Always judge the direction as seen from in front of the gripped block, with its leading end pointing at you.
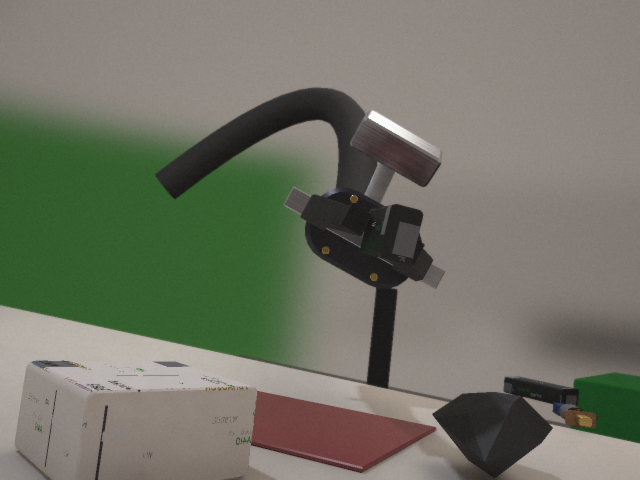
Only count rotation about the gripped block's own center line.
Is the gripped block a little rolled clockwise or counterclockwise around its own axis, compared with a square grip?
counterclockwise
